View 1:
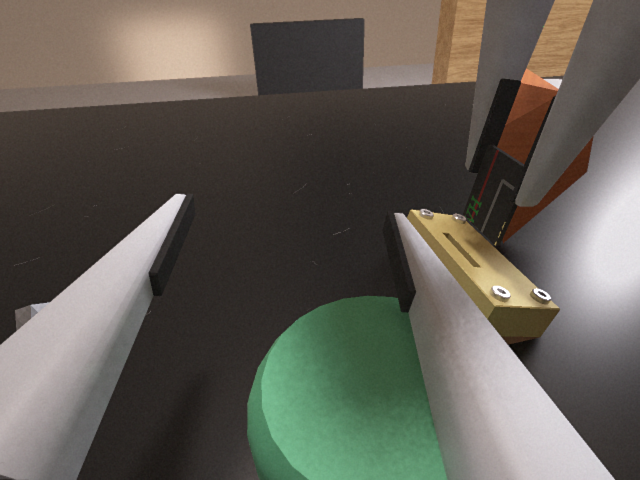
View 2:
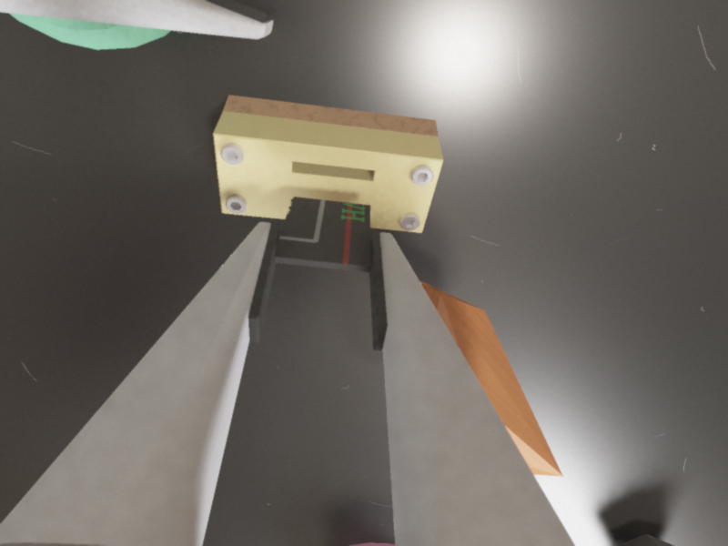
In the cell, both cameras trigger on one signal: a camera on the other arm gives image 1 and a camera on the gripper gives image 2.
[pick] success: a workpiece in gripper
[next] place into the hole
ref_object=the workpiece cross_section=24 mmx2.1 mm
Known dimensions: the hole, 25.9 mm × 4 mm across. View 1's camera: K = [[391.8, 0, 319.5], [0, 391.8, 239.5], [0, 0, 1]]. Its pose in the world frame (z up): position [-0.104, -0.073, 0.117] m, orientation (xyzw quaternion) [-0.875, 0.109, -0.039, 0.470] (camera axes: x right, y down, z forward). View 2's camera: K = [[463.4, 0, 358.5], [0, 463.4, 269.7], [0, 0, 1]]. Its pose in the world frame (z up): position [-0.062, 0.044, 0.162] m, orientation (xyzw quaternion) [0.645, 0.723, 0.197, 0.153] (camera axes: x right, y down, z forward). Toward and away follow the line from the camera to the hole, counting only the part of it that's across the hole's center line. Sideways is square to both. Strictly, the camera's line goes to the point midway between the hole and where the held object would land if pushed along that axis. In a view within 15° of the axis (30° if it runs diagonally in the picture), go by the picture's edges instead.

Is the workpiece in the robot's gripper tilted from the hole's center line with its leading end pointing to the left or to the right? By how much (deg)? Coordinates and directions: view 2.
right, 2 degrees

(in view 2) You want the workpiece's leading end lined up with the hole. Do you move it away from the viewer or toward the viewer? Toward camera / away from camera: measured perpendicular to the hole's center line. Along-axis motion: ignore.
toward

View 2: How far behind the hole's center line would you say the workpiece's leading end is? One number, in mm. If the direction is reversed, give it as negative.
+5

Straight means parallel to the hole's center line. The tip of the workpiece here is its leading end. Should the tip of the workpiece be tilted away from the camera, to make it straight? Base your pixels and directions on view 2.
No

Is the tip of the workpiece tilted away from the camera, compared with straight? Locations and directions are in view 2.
Yes
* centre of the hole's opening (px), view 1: [460, 248]
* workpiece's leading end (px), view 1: [480, 229]
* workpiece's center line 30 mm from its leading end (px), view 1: [507, 161]
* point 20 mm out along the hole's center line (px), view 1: [482, 207]
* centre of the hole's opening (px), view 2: [333, 171]
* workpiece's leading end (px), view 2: [331, 203]
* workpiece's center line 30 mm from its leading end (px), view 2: [322, 260]
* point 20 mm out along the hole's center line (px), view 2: [330, 211]
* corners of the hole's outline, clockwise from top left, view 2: [291, 161], [374, 170], [373, 181], [291, 172]
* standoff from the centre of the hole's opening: 10 mm
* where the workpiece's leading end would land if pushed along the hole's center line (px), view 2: [332, 184]
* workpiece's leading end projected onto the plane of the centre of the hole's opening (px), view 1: [469, 249]

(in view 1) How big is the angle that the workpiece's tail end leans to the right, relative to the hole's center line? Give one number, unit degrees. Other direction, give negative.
-5

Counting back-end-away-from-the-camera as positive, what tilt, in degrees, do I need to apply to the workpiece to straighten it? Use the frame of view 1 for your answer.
8 degrees

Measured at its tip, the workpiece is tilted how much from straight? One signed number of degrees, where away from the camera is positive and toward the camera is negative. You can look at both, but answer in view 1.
+8°
